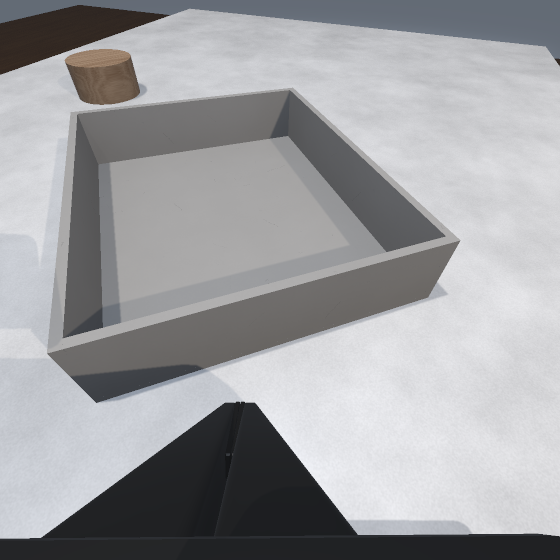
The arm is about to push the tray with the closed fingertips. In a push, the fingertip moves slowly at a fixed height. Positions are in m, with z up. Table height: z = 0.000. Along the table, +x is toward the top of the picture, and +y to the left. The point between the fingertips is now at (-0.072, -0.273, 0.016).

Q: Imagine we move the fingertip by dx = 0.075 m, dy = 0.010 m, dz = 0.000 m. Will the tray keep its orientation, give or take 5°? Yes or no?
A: Yes

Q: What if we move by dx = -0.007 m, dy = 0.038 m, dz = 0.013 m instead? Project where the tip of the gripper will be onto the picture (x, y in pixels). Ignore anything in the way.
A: (101, 417)

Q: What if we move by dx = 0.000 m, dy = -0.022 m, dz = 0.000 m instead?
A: (309, 412)

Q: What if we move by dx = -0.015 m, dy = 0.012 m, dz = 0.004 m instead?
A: (193, 459)

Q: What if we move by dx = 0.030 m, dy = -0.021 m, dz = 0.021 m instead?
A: (305, 298)
